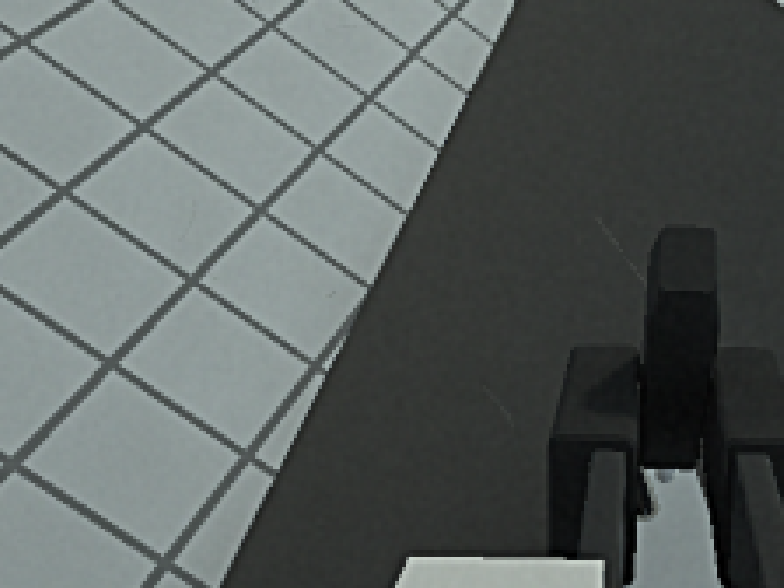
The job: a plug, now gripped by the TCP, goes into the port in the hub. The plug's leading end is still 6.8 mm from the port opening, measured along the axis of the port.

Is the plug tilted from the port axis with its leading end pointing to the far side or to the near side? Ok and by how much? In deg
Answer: far side, 4°
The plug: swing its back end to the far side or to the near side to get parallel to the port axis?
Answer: far side
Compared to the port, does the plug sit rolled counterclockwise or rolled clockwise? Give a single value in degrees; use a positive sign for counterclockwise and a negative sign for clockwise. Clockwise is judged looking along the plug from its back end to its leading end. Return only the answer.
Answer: -16
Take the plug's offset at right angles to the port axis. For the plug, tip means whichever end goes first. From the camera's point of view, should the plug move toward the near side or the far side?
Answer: Toward the near side.
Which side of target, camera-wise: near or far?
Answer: Far.
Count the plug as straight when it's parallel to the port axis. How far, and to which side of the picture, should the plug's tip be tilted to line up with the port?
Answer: 2° to the right
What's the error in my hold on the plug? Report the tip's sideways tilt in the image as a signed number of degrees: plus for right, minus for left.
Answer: -2°
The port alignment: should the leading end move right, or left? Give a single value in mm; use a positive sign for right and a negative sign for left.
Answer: -3.7
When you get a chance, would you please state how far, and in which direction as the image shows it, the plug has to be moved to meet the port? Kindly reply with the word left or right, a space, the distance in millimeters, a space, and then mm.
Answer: left 3.7 mm
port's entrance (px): (637, 489)
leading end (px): (665, 456)
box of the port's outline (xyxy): [622, 464, 653, 516]
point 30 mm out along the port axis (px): (640, 370)
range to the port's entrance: 19.1 cm
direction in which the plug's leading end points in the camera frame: [-0.02, 0.48, 0.88]
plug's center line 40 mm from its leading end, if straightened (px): (674, 276)
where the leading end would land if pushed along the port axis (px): (664, 480)
